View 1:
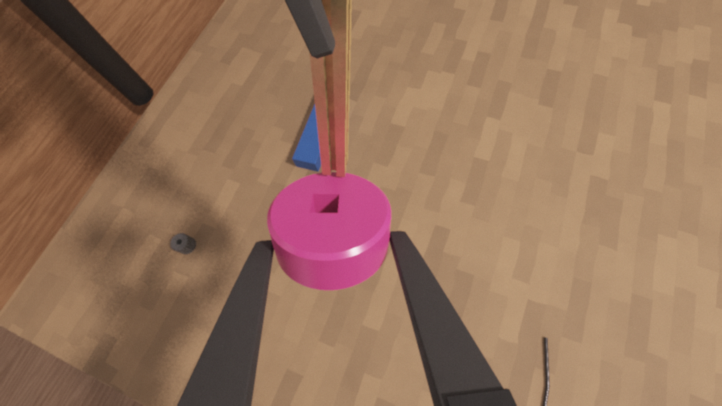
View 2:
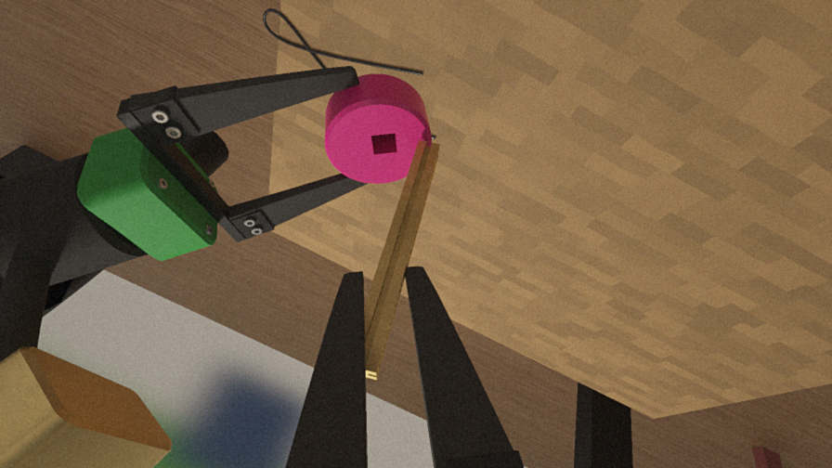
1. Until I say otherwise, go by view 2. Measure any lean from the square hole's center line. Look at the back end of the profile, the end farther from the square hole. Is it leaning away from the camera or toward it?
Away
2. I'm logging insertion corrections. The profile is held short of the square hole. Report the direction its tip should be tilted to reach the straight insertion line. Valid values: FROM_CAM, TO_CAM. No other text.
FROM_CAM
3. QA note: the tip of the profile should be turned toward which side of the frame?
Left
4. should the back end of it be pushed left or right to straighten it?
right
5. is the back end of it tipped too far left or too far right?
left
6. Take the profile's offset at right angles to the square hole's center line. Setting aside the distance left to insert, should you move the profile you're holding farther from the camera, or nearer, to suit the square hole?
Nearer
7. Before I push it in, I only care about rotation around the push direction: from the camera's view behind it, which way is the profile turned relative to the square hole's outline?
Clockwise
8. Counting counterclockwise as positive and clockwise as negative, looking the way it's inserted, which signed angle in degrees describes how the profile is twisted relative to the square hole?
-6°
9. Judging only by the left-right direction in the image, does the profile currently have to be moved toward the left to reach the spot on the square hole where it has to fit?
Yes
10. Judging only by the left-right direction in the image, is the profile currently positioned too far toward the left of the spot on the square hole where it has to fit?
No
